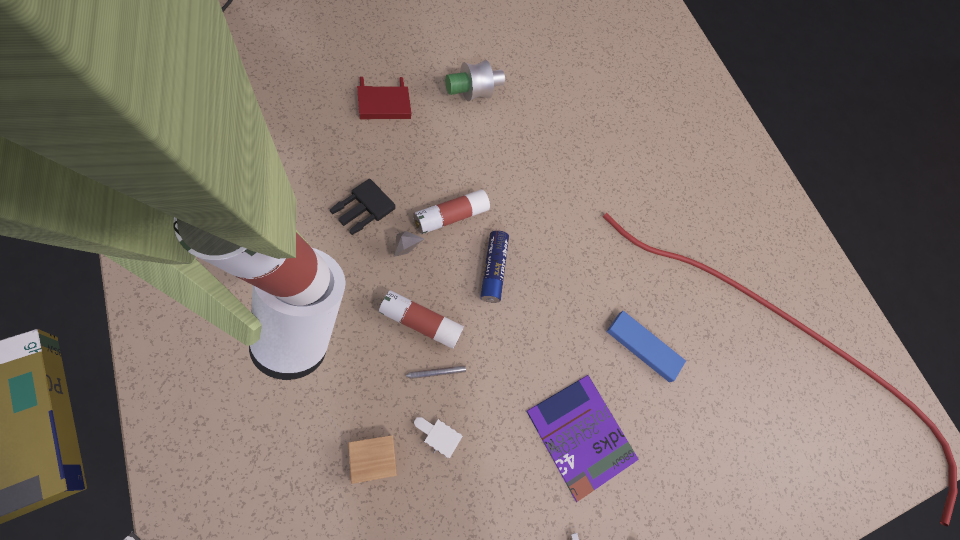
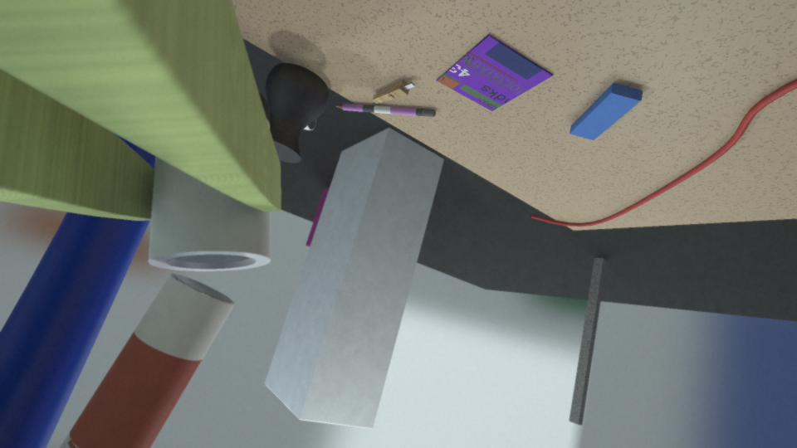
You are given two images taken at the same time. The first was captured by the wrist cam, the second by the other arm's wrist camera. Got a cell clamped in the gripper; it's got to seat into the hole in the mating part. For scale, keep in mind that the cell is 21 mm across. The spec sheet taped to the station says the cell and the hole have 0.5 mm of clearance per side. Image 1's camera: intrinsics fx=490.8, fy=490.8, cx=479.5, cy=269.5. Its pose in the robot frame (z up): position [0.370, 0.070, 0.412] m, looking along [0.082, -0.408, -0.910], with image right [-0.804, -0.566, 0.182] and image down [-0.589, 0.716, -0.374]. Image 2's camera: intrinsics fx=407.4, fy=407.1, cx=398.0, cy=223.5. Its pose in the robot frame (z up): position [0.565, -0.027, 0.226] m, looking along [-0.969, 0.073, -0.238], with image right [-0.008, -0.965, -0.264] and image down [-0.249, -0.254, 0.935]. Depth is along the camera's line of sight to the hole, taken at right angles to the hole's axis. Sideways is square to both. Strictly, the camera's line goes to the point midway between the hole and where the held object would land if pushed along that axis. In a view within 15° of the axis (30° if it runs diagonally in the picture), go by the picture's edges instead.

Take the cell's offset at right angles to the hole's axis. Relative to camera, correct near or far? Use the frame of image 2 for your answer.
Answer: Near
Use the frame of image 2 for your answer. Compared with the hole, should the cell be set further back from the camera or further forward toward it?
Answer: Further forward
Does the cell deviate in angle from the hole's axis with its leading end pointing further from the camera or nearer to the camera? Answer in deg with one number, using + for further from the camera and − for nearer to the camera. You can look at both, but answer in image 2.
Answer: -15
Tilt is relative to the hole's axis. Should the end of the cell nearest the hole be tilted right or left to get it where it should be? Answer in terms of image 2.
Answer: left
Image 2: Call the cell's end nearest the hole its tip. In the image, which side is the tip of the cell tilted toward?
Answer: Right
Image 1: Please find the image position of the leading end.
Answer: (301, 278)
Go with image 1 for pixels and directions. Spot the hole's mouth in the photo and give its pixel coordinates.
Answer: (301, 279)
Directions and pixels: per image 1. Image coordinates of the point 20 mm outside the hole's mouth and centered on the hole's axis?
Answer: (306, 247)
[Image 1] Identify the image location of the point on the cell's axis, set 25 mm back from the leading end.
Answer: (280, 262)
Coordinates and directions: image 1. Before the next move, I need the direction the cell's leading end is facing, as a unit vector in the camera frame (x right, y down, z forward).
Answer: [-0.07, 0.22, 0.97]
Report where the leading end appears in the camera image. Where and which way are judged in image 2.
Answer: (204, 288)
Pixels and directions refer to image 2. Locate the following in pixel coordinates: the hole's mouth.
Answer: (212, 262)
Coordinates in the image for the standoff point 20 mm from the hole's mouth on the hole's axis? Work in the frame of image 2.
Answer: (210, 328)
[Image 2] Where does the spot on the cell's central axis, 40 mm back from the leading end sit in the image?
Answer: (128, 412)
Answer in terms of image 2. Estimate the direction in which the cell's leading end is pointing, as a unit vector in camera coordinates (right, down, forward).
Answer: [0.45, -0.87, 0.22]
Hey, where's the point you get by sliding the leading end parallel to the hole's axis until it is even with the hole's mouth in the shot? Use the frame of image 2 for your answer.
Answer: (205, 264)
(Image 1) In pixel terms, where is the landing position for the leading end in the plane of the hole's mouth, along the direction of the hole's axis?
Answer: (299, 289)
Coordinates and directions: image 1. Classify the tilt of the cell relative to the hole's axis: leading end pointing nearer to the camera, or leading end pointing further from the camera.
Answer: Further
